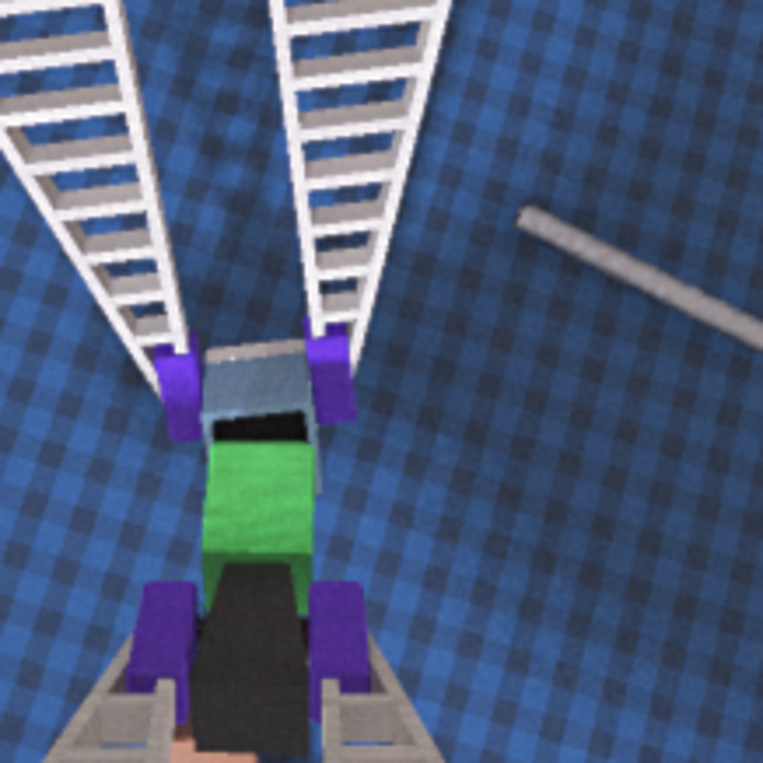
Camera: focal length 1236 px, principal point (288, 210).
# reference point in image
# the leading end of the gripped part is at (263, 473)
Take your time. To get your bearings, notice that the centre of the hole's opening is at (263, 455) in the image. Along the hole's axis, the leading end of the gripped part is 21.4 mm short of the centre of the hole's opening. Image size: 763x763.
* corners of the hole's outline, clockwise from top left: (210, 420), (305, 409), (314, 488), (222, 499)
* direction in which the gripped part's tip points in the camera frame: [0.03, -0.66, 0.75]
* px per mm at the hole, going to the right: 5.4
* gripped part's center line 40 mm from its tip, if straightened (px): (269, 645)
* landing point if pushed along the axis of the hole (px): (261, 404)

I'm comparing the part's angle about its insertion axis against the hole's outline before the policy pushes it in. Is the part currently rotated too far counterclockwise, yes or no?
No.

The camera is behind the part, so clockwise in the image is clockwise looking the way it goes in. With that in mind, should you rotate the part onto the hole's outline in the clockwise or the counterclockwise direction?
Rotate it in the counterclockwise direction.

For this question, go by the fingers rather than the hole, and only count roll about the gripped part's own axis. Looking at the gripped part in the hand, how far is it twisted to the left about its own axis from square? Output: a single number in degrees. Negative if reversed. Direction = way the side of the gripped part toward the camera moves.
0

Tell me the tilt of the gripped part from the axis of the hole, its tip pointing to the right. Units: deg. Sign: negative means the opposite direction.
4

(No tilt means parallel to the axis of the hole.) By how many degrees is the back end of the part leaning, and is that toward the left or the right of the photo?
4°, toward the left.

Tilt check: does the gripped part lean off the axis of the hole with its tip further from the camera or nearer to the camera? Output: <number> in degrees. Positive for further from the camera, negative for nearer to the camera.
-19

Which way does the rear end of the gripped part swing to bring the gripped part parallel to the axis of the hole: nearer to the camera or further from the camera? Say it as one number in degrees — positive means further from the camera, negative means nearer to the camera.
-19

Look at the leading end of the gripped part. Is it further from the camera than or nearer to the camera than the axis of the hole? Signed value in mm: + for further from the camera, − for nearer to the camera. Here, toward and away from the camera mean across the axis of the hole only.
-10.8

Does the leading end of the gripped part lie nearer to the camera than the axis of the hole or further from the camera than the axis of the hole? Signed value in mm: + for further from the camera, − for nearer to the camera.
-10.8
